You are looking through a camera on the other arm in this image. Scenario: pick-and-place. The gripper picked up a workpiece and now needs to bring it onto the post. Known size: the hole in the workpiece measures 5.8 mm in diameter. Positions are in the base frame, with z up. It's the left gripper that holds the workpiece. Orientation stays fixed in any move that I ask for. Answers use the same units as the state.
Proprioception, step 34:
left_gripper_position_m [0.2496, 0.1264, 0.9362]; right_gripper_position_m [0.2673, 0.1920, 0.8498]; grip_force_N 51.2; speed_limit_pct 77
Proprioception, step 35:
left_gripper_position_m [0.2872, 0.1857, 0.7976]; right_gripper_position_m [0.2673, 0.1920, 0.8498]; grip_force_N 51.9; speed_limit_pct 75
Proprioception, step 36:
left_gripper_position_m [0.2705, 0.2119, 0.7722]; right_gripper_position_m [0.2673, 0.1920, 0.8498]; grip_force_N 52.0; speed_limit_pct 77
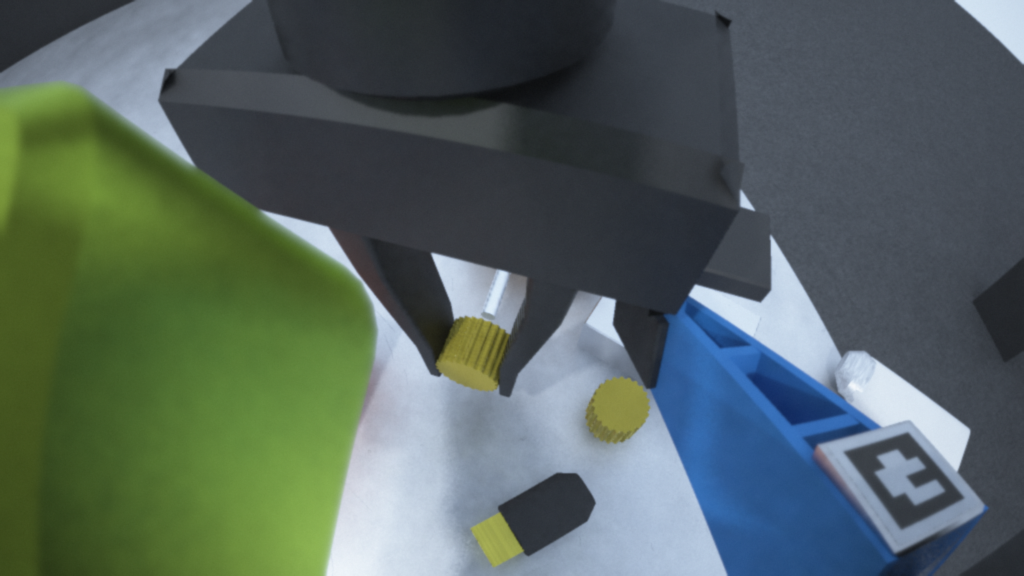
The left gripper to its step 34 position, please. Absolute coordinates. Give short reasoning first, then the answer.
Now at [0.2705, 0.2119, 0.7722]
Move by [-0.0209, -0.0855, 0.1640]
x: 0.2705 - 0.0209 = 0.2496
y: 0.2119 - 0.0855 = 0.1264
z: 0.7722 + 0.1640 = 0.9362
Answer: [0.2496, 0.1264, 0.9362]

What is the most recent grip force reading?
52.0 N

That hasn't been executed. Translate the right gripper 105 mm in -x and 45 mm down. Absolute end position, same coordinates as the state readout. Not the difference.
[0.1623, 0.1920, 0.8048]
